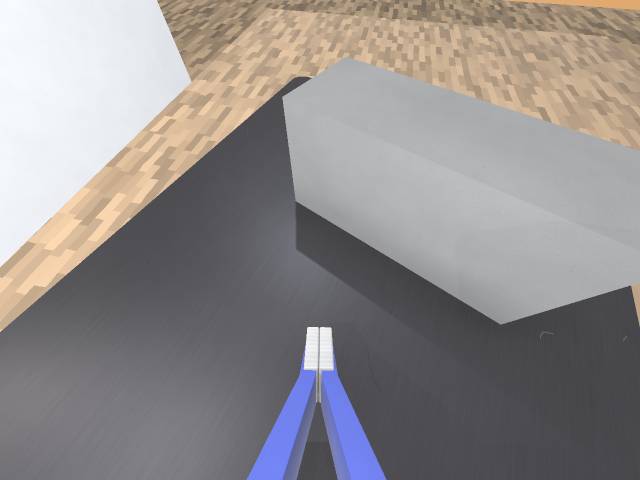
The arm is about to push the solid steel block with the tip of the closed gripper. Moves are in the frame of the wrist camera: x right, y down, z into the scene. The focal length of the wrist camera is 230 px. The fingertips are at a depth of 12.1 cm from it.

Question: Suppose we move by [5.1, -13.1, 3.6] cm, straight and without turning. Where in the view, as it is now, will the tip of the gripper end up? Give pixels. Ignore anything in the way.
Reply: [394, 126]

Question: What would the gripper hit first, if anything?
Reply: The solid steel block

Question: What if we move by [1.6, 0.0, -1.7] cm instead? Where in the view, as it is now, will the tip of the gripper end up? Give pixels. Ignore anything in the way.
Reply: [354, 359]

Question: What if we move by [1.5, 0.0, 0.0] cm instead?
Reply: [348, 342]

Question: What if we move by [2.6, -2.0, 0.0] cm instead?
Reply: [369, 303]

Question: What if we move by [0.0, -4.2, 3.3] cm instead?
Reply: [319, 257]

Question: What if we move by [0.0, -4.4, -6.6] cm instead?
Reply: [318, 282]
